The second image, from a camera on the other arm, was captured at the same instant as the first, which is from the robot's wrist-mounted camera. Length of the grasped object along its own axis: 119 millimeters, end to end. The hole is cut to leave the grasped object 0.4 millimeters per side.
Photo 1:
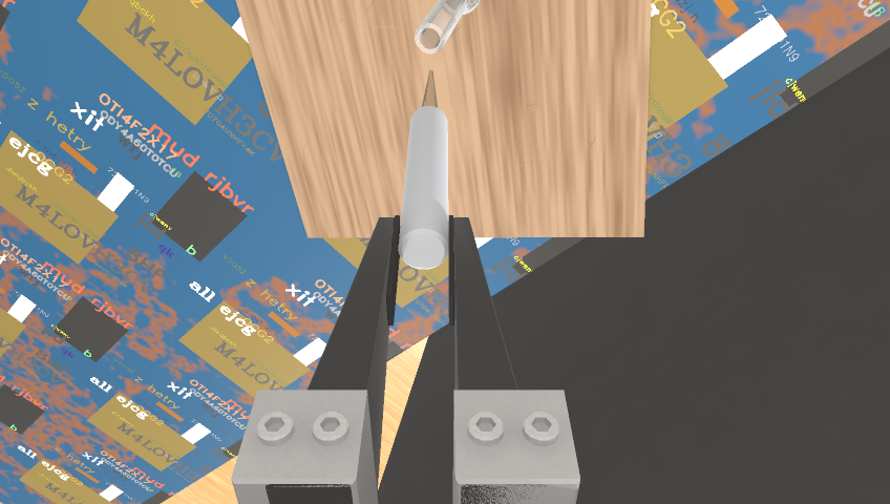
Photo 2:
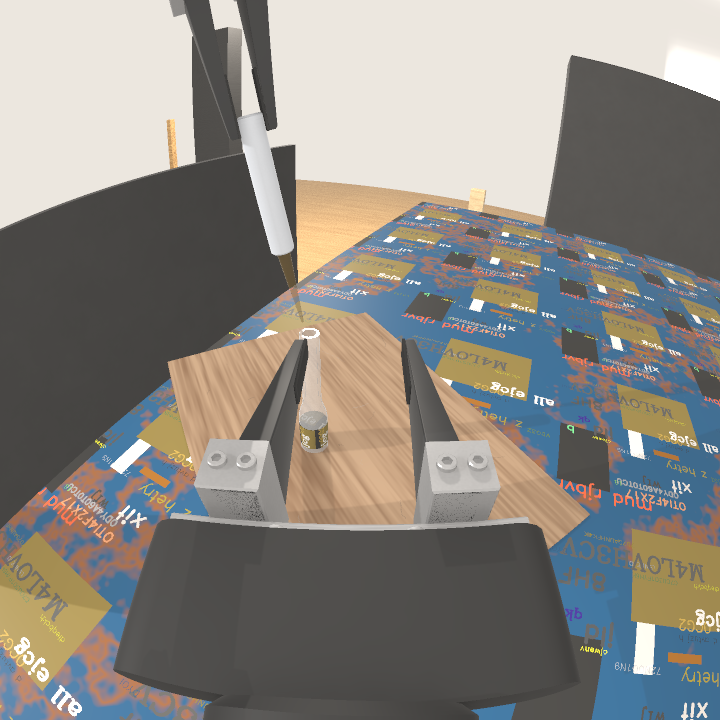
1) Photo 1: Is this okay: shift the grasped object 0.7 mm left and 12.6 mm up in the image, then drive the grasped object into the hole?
No. Swing the grasped object's rear end 12 degrees left, pivoting on its leading end. Then make that move, and push it straight in.
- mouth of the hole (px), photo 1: (429, 38)
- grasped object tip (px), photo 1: (431, 71)
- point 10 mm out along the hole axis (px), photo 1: (423, 47)
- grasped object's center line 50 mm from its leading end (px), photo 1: (428, 128)
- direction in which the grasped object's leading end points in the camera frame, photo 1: [0.00, -0.59, 0.81]
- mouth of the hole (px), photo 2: (309, 333)
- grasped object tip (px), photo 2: (302, 321)
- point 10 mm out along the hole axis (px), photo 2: (308, 317)
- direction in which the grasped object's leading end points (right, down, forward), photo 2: [0.15, 0.77, 0.63]
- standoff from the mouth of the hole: 0.8 mm
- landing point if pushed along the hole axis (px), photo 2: (302, 322)
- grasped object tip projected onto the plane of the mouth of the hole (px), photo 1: (431, 70)

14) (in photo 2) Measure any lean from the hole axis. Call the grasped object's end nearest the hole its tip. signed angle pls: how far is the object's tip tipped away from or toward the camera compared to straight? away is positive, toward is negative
+3°

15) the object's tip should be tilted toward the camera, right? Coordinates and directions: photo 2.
yes

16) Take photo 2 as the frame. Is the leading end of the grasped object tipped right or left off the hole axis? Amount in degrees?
right, 11 degrees

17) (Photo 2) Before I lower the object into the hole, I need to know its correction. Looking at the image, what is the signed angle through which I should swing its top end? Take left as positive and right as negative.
-11°
